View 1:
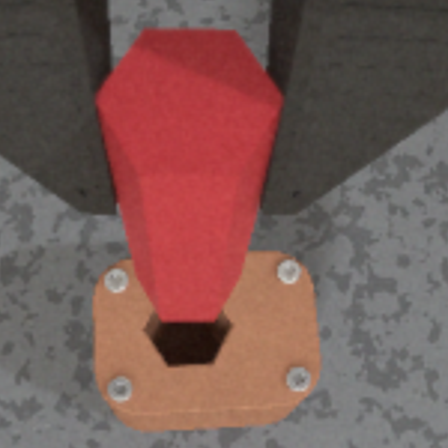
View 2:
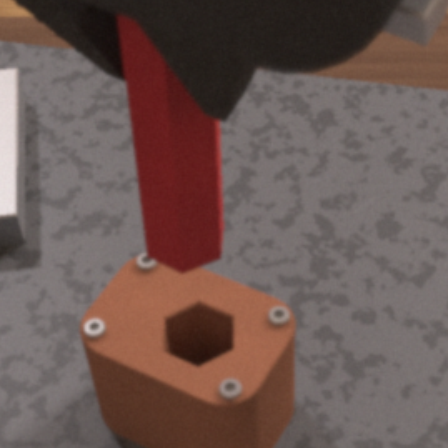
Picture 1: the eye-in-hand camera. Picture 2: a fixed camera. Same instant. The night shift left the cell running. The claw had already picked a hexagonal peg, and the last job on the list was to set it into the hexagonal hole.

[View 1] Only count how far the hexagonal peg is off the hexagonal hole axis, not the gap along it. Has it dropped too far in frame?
No
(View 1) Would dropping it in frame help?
Yes
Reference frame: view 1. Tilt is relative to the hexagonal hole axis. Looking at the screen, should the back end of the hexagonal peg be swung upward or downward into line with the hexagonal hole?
upward
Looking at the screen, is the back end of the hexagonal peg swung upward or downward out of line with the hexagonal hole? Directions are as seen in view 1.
downward
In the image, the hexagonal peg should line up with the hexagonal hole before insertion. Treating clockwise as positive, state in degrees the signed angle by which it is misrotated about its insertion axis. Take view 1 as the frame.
+4°
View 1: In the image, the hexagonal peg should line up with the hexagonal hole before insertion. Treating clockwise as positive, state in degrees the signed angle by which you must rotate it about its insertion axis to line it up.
-4°
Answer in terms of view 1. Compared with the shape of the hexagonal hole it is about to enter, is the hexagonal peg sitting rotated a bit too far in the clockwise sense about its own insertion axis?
Yes
